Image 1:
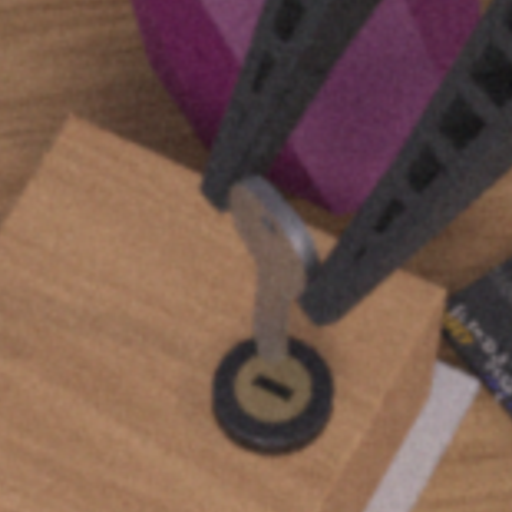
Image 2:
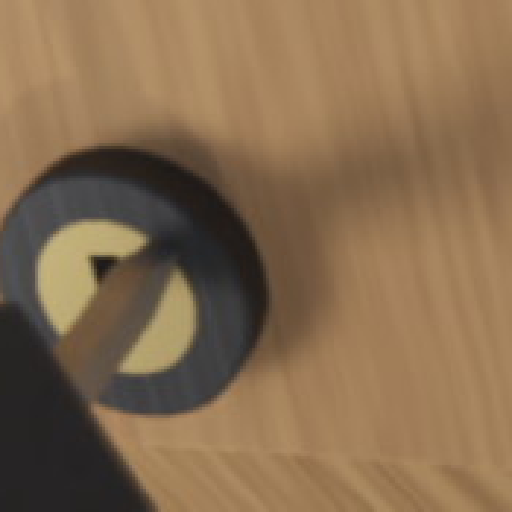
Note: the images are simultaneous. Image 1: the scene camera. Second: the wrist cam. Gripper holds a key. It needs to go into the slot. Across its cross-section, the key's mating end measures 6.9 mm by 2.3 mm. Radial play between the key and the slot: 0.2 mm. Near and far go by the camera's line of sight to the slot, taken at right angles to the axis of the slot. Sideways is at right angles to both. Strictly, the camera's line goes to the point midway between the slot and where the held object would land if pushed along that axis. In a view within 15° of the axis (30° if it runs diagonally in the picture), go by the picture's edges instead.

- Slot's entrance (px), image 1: (273,387)
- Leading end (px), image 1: (267,355)
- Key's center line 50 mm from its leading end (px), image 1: (277,207)
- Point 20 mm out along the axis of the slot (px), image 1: (276,331)
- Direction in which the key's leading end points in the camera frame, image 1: [0.00, 0.38, 0.93]
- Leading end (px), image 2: (161,256)
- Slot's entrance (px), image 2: (114,297)
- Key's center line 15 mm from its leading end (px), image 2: (88,355)
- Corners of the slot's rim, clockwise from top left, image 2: (87,254), (118,254), (141,340), (110,339)
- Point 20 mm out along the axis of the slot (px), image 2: (9,435)
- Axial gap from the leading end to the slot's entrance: 0.2 mm
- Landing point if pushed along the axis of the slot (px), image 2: (162,255)
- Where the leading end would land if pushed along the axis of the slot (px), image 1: (267,355)
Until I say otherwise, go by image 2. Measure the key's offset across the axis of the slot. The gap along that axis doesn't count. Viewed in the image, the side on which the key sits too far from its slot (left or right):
Right
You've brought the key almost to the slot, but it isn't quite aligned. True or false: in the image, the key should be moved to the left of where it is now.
True
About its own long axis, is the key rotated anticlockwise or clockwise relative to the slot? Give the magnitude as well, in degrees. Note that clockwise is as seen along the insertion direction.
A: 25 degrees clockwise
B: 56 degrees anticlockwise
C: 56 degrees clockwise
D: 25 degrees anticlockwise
A
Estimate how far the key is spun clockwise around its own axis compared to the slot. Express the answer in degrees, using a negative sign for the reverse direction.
25
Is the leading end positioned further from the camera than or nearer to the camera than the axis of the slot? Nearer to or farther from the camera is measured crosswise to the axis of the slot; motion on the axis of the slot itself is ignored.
Nearer
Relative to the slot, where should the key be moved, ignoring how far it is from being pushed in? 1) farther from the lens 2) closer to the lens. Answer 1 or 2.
1
